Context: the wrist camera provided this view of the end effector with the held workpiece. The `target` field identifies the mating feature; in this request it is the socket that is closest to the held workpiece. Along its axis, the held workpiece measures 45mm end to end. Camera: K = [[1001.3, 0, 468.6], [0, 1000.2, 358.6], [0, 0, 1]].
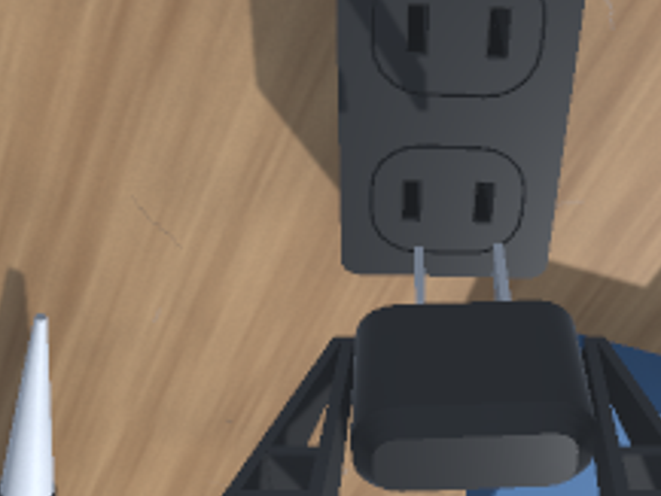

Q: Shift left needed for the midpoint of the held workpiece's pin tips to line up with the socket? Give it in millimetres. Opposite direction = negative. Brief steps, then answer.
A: Leading end at x=458, y=259, socket at x=447, y=201
Gap along the axis ≈ 17.6 mm
Pushed straight in, it lands at x=453, y=202
Its miss has a component of 5.9 px right
Scale that way ≈ 5.7 px/mm
Offset = 5.9 / 5.7 = 1.0 mm
=> 1.0
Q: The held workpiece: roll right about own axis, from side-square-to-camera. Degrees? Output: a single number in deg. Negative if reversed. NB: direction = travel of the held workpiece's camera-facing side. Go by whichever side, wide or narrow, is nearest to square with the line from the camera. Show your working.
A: Across its leading end, its midline runs from x=414, y=261 to x=501, y=258
Square to the camera, that would run from x=414, y=263 to x=501, y=256
So it's rolled about 4° right
=> 4
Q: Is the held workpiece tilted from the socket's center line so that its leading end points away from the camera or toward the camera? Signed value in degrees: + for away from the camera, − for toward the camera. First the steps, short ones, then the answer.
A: If it were straight, the held workpiece would be seen about 35° from end-on
It's seen about 35° from end-on
Its rear end leans 35 - 35 = 0°
=> 0
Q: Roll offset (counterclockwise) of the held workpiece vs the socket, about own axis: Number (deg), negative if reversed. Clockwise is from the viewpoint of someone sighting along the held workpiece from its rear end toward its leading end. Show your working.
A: Across its leading end, its midline runs from x=414, y=261 to x=501, y=258
Matched to the socket, that would run from x=414, y=258 to x=501, y=260
So it's rolled about 4° counterclockwise
=> 4
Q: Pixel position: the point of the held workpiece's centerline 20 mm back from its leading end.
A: x=465, y=338
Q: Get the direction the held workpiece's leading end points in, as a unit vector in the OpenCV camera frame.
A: [-0.06, -0.65, 0.76]
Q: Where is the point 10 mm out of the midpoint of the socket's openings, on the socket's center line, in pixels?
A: x=449, y=233
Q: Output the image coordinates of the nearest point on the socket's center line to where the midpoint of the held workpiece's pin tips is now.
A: x=451, y=259
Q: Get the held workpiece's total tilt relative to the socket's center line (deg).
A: 0
